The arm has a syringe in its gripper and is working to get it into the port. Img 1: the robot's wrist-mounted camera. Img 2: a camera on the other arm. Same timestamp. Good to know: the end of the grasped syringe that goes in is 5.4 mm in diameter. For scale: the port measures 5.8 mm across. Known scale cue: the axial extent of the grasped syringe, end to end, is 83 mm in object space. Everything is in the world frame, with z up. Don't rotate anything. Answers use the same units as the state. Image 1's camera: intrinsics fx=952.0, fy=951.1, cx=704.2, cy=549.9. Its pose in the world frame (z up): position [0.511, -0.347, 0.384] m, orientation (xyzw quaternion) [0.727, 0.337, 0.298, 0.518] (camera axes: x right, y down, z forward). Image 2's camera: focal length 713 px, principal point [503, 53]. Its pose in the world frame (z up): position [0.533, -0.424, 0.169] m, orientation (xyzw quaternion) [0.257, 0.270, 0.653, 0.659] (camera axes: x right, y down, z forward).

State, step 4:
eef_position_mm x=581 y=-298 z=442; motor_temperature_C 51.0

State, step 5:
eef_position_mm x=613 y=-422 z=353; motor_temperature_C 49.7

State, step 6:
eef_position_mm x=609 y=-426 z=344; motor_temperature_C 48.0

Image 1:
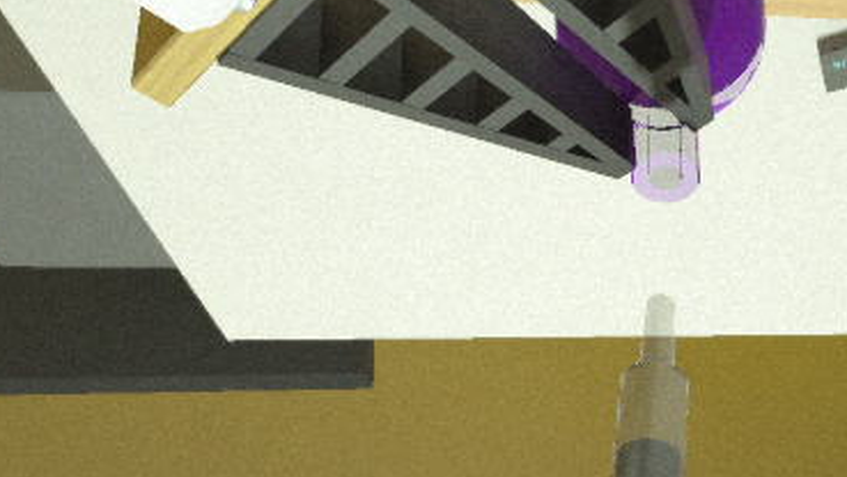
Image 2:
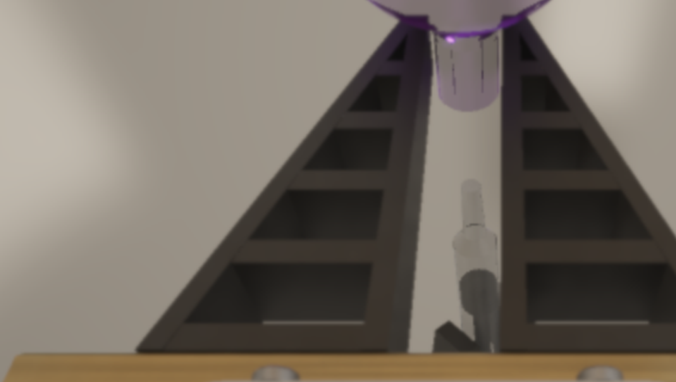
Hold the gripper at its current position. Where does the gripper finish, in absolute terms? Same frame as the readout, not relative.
x=609 y=-426 z=344
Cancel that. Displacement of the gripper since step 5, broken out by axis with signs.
x=-4 y=-4 z=-9
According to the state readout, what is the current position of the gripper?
x=609 y=-426 z=344
